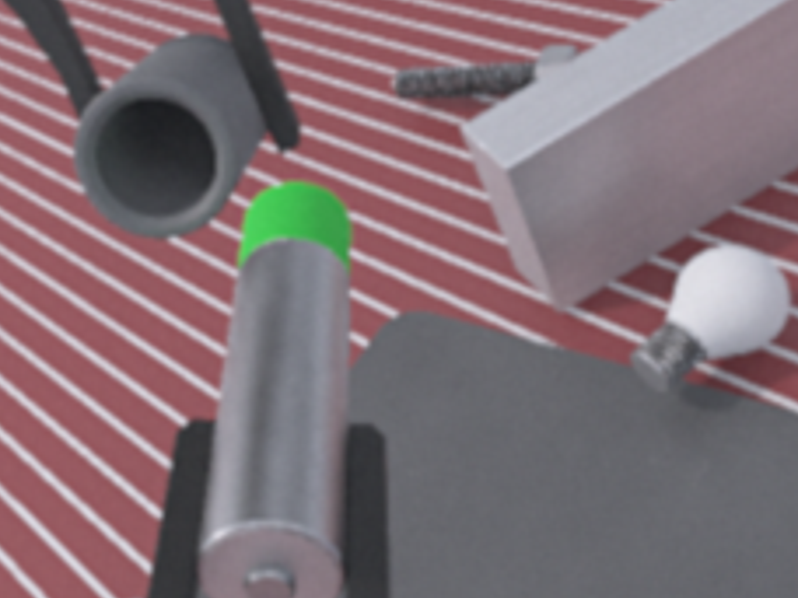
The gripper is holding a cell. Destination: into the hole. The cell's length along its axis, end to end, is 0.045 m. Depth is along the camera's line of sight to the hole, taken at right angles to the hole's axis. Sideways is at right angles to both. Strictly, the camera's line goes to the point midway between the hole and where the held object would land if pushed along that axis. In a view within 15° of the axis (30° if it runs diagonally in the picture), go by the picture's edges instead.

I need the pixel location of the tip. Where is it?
[297, 225]
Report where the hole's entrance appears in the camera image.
[153, 160]
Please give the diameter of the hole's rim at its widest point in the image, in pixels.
127 px
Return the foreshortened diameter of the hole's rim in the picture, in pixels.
117 px
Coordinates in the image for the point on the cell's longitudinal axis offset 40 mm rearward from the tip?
[273, 533]
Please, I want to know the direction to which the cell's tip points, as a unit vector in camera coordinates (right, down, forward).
[0.06, -0.57, 0.82]
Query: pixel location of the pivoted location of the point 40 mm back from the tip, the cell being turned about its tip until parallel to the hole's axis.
[225, 412]
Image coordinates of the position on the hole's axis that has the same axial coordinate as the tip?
[145, 171]
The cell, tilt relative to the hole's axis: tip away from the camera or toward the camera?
toward
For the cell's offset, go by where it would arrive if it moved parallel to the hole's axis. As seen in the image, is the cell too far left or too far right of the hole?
Too far right
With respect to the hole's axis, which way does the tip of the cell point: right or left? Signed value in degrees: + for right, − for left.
-11
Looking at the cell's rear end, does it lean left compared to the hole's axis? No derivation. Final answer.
no
